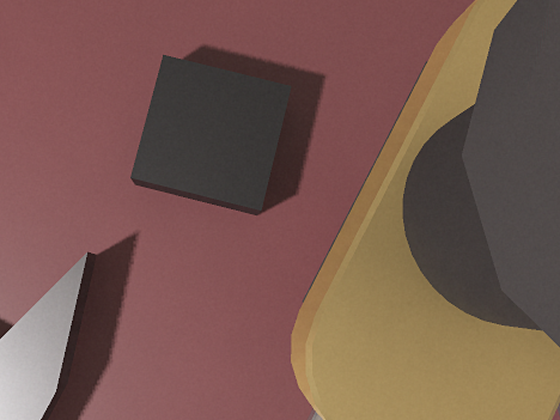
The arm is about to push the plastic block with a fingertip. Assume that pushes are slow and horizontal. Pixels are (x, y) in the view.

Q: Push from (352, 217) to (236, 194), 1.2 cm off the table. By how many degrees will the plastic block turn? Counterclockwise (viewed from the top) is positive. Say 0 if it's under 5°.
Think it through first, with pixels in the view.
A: In the view, it goes mostly left.
The center of mass is at (211, 136).
The push's line passes below the center of mass.
Pushing left, below the center of mass, turns it clockwise.
Answer: -24
